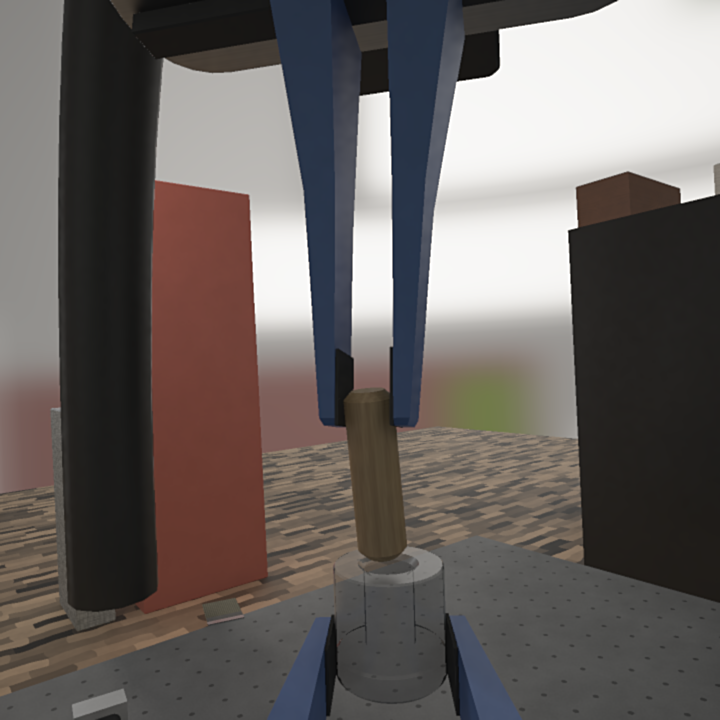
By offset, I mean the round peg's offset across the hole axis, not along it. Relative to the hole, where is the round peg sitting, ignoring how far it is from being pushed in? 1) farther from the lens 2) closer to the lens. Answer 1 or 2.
2
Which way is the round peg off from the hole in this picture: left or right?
left
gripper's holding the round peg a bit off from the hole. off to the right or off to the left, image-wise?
to the left
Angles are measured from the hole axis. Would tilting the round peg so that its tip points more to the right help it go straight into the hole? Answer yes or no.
no
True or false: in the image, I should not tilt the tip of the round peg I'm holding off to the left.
False
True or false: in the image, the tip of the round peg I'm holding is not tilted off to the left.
True
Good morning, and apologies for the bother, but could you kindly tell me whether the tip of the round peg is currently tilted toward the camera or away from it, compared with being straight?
Away
